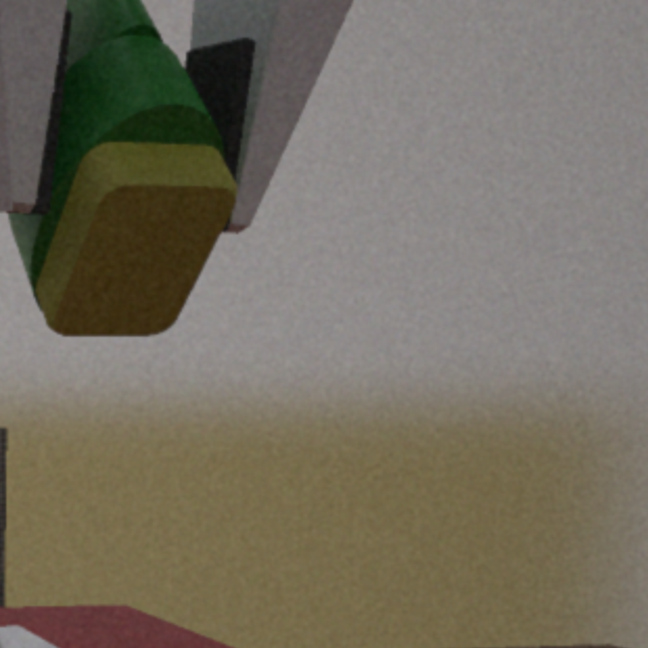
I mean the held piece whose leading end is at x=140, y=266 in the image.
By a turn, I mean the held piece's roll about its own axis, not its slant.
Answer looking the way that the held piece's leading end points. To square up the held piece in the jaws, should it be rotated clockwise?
no

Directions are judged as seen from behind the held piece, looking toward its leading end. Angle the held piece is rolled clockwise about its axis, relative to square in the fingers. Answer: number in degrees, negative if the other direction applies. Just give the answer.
+5

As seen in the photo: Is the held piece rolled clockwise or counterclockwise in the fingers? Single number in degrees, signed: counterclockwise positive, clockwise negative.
+5
